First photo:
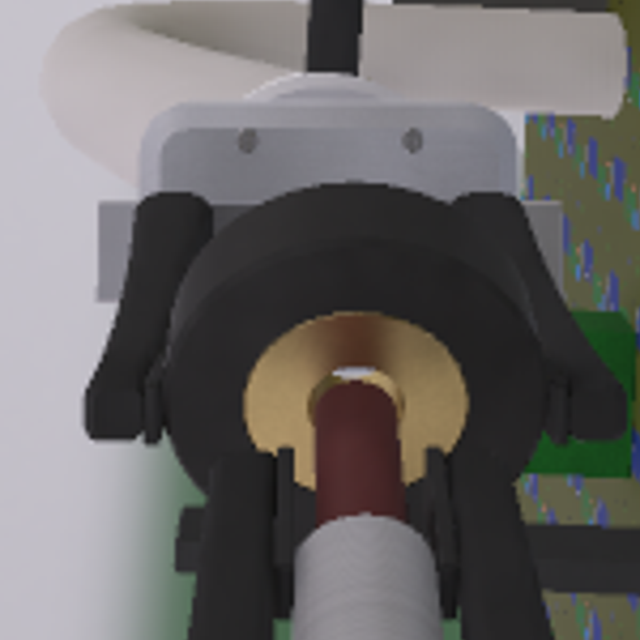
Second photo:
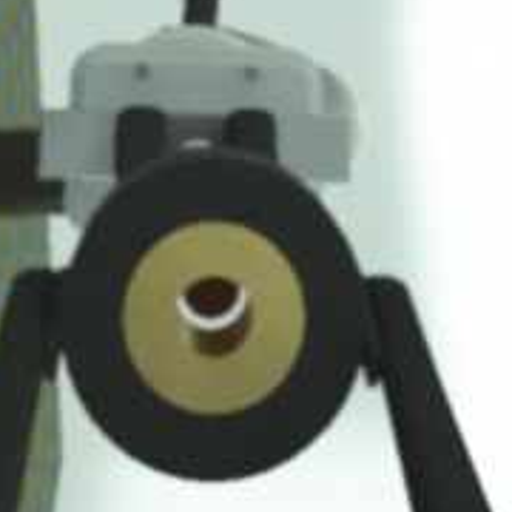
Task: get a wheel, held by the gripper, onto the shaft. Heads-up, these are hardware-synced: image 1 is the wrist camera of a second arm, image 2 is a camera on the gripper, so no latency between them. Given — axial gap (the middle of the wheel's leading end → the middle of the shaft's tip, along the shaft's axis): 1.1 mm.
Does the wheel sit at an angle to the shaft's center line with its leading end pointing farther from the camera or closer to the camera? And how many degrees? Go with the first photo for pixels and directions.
0.0 deg
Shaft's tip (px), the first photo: (355, 414)
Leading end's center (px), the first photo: (355, 407)
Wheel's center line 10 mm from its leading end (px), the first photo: (352, 348)
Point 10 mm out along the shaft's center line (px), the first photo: (352, 354)
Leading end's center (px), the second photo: (211, 290)
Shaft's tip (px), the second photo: (211, 288)
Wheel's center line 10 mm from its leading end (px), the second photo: (213, 312)
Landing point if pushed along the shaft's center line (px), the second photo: (210, 288)
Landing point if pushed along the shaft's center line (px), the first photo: (356, 414)
